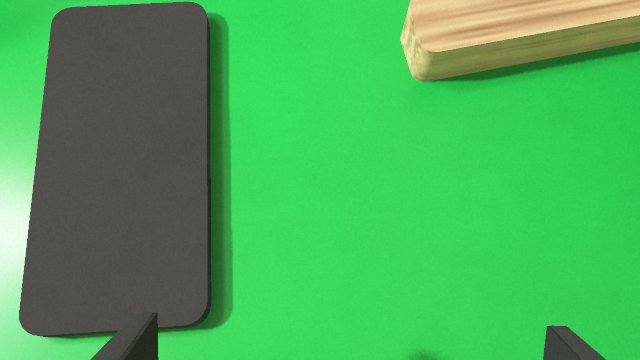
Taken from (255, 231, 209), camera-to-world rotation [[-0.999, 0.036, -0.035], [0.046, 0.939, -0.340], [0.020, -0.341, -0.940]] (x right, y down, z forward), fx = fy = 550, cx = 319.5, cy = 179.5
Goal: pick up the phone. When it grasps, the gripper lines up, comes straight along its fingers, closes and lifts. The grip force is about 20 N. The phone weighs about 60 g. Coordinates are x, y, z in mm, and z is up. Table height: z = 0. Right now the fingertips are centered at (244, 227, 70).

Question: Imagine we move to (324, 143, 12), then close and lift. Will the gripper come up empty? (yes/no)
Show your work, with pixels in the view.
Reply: Open fingertips: (1, 142) and (239, 150)
Their height above the table: 12 mm
Way in: clear.
The fingers overlap it by 2 mm from their tips.
Width at the pads: 66 mm
Once gripped, the pads press on it about 10° from head-on.
Weight: about 60 g
Center of mass: (125, 153)
The pads can hold that.
Answer: no
